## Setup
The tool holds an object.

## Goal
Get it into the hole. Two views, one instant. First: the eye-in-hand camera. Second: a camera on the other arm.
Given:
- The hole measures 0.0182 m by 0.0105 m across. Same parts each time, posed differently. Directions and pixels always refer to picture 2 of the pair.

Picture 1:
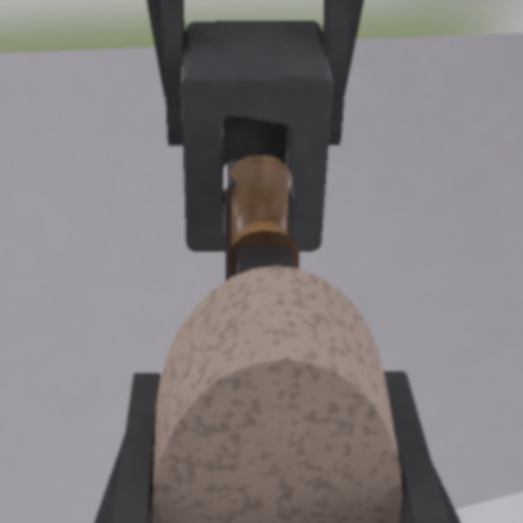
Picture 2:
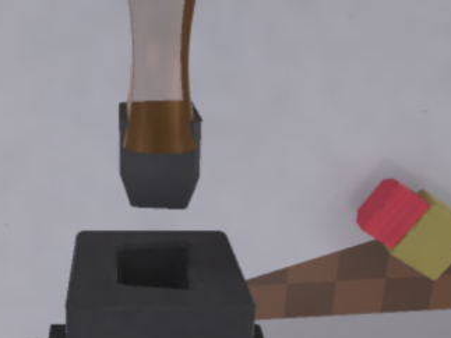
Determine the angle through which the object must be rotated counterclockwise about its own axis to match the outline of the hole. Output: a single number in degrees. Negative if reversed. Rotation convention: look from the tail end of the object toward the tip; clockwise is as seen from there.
0
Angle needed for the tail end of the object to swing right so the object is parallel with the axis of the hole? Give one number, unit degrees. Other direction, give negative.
0
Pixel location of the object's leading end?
(156, 196)
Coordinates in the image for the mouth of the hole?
(155, 263)
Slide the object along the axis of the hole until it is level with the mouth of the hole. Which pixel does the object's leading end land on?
(155, 263)
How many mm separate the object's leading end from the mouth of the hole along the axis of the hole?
9.3 mm

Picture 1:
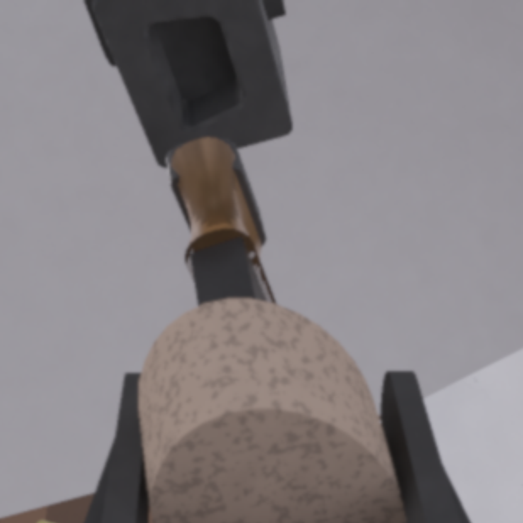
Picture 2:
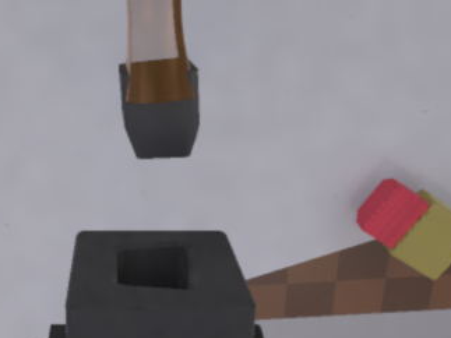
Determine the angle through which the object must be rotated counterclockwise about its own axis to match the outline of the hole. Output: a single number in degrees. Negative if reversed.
-1
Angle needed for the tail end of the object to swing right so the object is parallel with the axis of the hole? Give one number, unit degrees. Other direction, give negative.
5
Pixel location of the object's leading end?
(160, 149)
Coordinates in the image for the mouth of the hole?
(155, 263)
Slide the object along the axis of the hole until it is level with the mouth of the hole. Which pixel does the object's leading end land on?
(158, 243)
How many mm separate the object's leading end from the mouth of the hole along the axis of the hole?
13.7 mm

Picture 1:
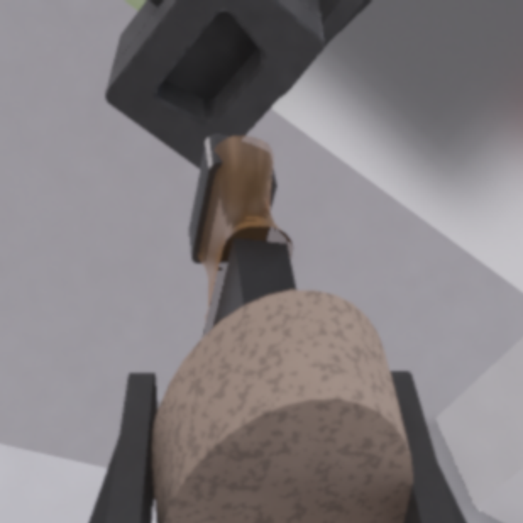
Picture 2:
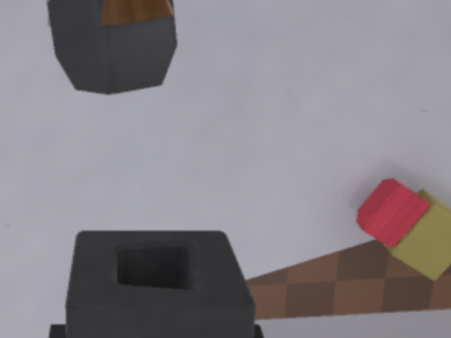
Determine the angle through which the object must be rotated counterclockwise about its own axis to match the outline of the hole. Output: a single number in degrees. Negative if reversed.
-29
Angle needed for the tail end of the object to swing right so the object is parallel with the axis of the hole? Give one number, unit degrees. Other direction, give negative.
8
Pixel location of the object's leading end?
(115, 87)
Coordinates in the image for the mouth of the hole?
(155, 263)
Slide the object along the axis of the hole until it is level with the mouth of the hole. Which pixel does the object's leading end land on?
(115, 258)
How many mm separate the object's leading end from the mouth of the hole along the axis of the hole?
22.8 mm
